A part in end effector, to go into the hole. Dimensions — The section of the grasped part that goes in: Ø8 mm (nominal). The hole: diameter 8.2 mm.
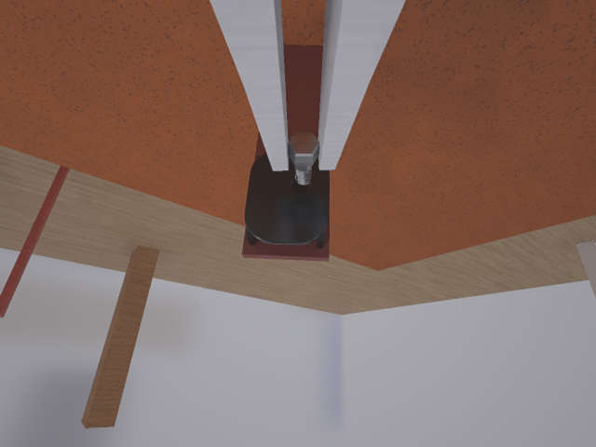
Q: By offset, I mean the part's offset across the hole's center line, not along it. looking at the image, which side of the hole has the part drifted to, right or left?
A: right
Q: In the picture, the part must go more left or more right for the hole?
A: More left
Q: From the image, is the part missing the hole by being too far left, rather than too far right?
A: No
